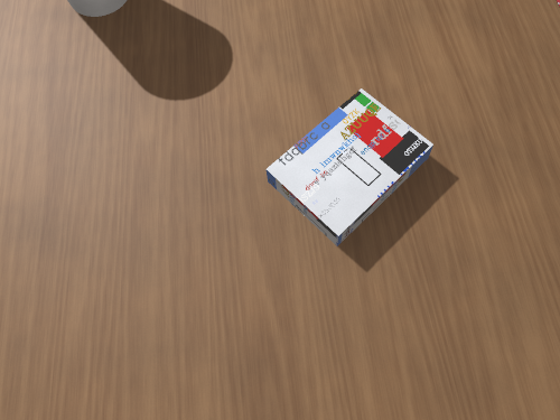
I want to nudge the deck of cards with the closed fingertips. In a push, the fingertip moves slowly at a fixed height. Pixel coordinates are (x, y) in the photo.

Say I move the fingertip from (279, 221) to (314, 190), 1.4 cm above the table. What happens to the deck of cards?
It slides along with almost no turn.
